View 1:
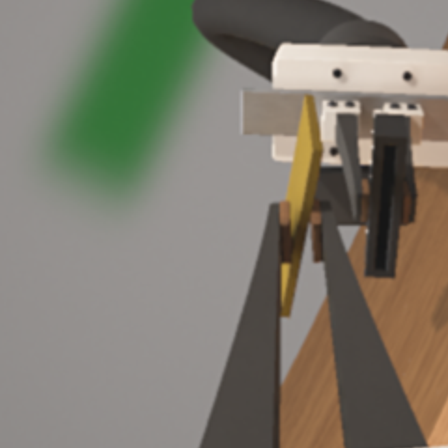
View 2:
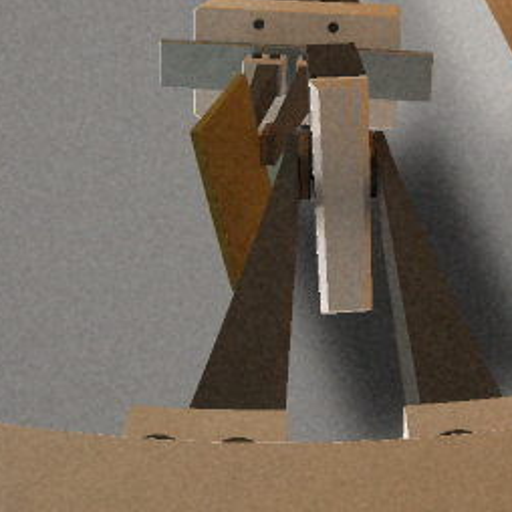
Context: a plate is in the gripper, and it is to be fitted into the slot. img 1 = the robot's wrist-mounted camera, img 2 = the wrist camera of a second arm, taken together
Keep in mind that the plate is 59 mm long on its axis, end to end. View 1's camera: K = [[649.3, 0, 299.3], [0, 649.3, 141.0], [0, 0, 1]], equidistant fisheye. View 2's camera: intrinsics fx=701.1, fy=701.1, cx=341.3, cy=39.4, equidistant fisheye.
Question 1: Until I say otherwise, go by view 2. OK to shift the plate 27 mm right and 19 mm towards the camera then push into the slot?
No. Swing the plate's back end 7° left and 2° towards the camera, pivoting on its leading end. Twist it 9° counterclockwise, as seen from its back end. Then make that move, and guide it straight in.

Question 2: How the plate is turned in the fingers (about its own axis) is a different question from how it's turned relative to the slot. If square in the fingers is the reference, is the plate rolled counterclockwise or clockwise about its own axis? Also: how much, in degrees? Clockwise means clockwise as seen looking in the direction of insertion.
Clockwise, 13°
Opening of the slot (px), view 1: (385, 210)
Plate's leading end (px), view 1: (296, 160)
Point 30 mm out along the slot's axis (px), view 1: (386, 255)
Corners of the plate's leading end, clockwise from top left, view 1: (305, 93), (313, 94), (289, 223), (281, 222)
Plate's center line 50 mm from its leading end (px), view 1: (299, 223)
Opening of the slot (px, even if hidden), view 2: (333, 151)
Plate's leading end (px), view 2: (215, 215)
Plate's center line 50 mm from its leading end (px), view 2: (251, 147)
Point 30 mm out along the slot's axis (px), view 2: (326, 108)
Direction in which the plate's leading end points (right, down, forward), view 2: [-0.05, 0.19, -0.98]
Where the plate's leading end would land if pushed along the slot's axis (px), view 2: (215, 219)
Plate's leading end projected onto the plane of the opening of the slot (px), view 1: (297, 158)
